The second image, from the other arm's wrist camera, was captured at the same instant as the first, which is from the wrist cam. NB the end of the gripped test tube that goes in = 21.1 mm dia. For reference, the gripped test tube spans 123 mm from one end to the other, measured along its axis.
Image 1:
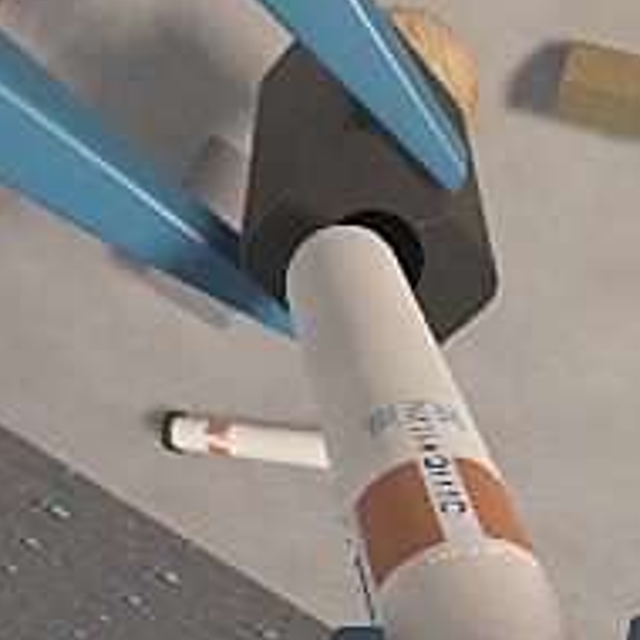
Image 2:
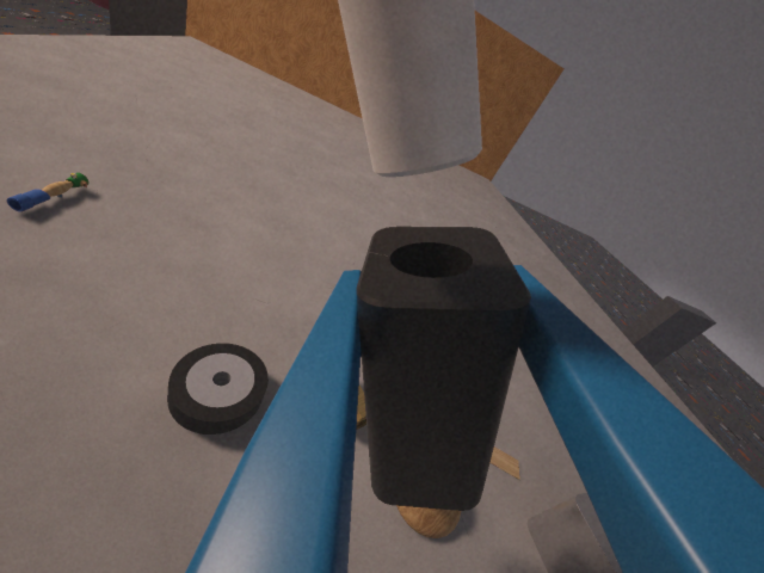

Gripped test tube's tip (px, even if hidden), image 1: (342, 283)
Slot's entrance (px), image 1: (371, 262)
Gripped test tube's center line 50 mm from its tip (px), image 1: (393, 428)
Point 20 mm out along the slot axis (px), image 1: (374, 315)
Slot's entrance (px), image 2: (430, 258)
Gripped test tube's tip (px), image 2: (426, 164)
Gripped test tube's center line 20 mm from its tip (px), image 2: (410, 41)
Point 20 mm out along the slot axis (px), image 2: (434, 181)
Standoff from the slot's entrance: 0.0257 m
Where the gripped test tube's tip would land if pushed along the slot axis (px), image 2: (421, 278)
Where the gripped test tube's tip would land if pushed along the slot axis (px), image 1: (341, 214)
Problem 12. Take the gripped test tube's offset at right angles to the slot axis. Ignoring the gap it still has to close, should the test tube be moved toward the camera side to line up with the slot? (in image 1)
No
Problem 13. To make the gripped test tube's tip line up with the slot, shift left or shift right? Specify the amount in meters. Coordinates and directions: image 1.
Right, 0.0059 m
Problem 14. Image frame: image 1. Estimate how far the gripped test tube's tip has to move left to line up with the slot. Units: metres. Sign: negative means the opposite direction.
-0.0059
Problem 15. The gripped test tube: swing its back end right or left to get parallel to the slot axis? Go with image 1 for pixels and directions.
Left
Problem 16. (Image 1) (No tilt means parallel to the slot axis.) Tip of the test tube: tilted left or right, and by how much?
Left by 9°
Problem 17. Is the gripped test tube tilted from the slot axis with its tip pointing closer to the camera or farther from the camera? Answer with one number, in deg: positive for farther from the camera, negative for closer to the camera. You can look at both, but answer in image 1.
+6
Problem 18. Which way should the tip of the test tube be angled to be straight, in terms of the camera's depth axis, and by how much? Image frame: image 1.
Toward the camera, 6°
